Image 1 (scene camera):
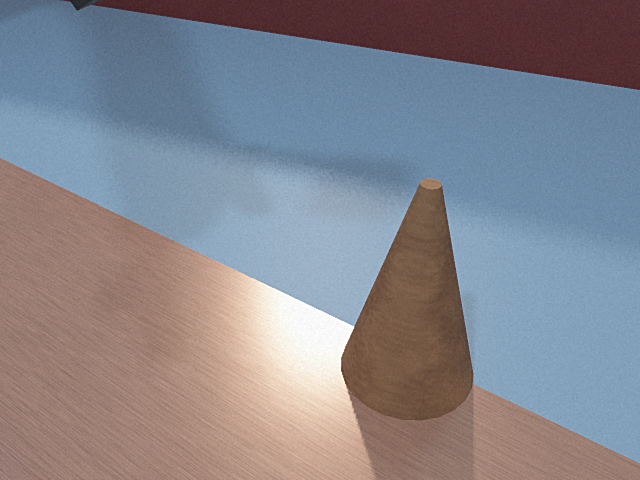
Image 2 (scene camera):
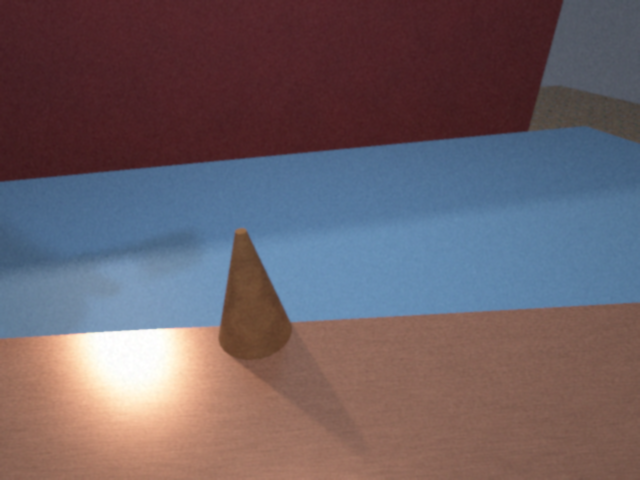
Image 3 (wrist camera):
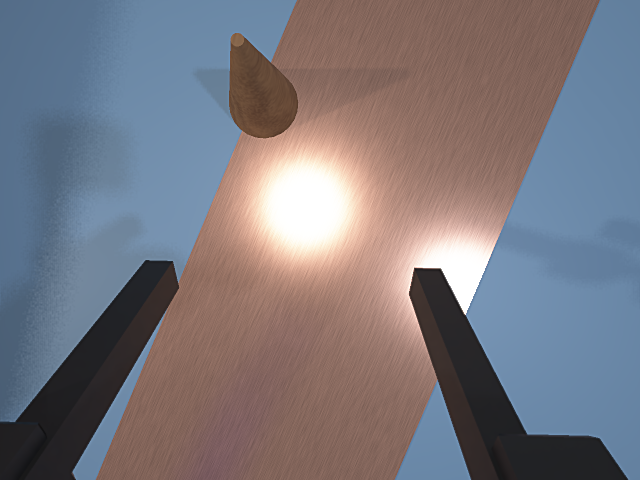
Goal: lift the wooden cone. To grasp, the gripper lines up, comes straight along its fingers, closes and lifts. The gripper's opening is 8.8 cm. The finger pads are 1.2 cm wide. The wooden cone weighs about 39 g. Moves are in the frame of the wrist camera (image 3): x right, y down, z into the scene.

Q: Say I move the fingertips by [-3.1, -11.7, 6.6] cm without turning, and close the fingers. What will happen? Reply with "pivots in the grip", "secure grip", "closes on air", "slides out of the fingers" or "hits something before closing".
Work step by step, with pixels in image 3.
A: Open fingertips: [171, 56] and [326, 61]
Their height above the table: 5.9 cm
Way in: clear.
The fingers overlap it by 2.2 cm from their tips.
Width at the pads: 2.0 cm
Once gripped, the pads press on it about 20° from head-on.
Weight: about 39 g
Center of mass: [258, 90]
The pads can hold that.
Answer: secure grip

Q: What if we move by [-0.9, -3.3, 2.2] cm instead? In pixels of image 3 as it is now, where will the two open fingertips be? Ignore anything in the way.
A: [177, 192] and [378, 198]

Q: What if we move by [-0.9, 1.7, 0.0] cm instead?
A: [154, 318] and [388, 324]
